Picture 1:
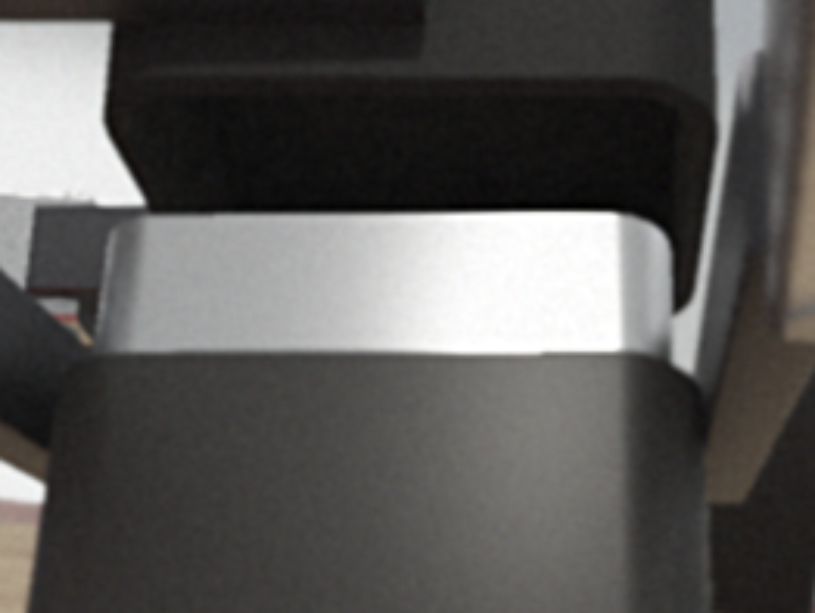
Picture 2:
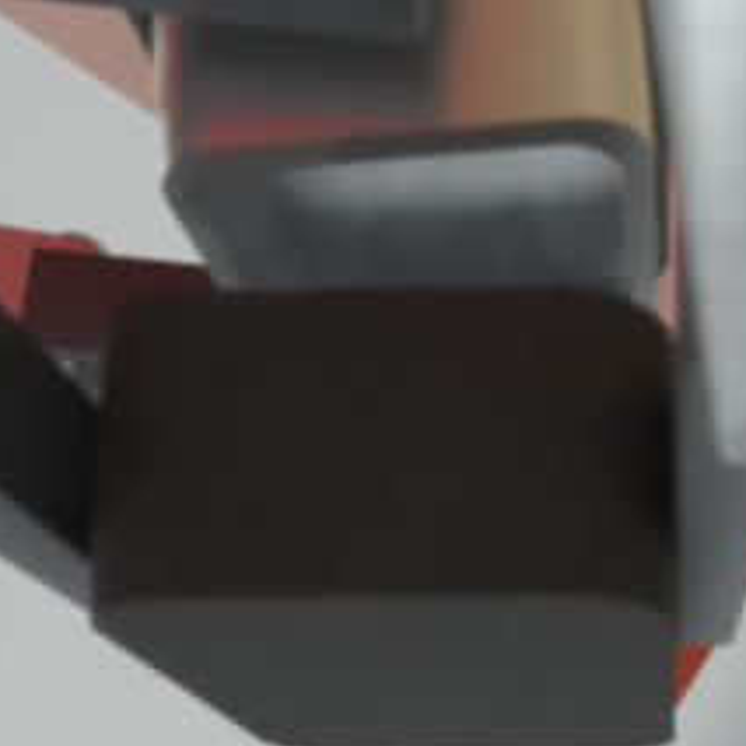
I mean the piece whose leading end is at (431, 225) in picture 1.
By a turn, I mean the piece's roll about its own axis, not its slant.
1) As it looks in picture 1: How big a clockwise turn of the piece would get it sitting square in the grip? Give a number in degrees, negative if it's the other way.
0
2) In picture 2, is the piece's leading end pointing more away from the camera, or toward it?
Away
